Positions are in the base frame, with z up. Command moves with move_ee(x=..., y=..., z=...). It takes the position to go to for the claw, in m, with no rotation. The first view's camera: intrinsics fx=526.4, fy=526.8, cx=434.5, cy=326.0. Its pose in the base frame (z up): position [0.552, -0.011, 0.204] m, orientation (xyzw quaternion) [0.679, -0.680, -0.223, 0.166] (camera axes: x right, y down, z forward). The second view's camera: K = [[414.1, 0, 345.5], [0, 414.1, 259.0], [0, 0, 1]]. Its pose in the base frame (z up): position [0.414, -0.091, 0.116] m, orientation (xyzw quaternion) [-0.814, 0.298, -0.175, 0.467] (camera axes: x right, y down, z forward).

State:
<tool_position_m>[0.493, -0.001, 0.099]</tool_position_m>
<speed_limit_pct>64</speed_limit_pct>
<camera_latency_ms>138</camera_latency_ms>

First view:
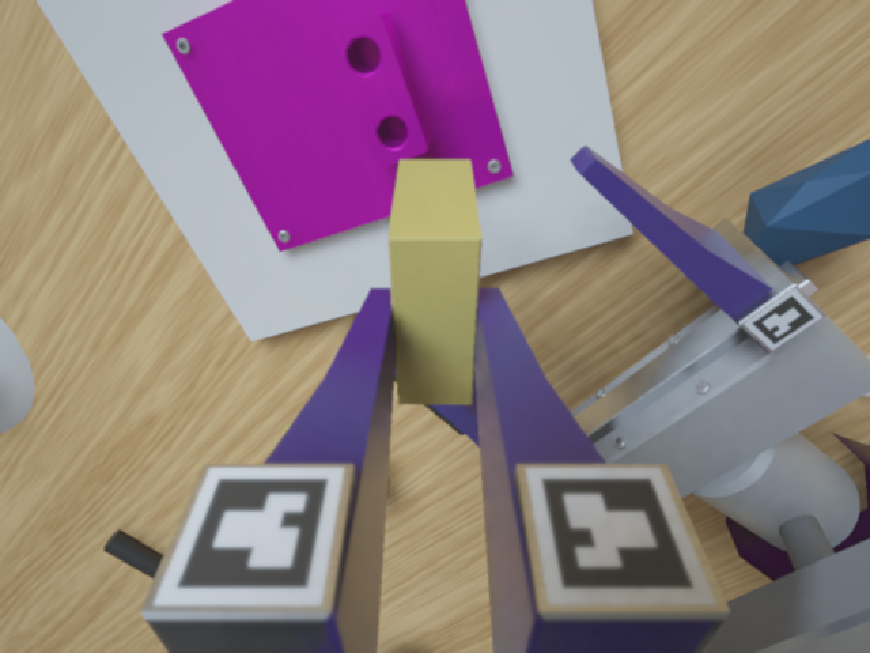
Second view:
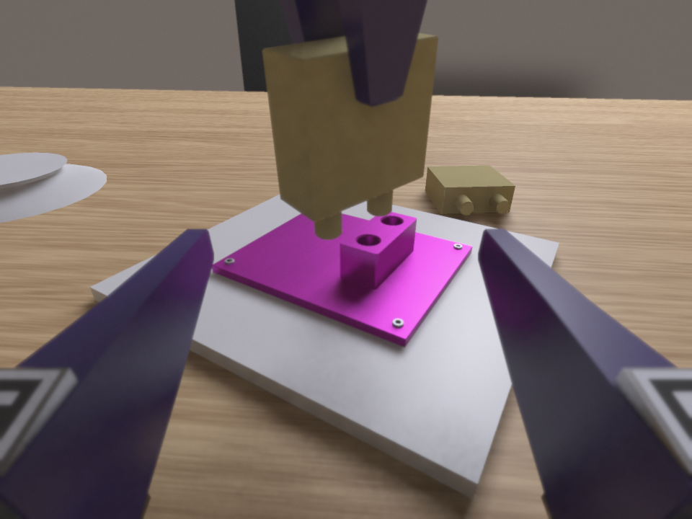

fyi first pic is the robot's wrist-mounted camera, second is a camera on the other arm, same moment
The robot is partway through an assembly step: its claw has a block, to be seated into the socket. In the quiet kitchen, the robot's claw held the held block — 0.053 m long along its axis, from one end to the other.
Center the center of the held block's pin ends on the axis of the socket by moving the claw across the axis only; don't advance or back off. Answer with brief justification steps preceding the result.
Now at [0.493, -0.001, 0.099]
Move by [0.030, 0.017, 0.000]
x: 0.493 + 0.030 = 0.523
y: -0.001 + 0.017 = 0.016
z: 0.099 + 0.000 = 0.099
Answer: move_ee(x=0.523, y=0.016, z=0.099)
